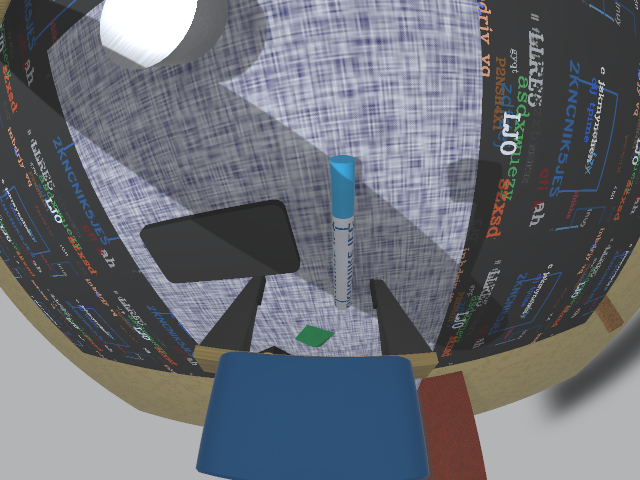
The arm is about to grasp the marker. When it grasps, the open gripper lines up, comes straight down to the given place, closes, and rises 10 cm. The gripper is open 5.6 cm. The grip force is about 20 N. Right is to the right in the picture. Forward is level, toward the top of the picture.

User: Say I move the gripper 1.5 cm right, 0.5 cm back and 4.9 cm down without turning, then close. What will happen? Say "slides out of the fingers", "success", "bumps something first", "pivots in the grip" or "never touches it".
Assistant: never touches it
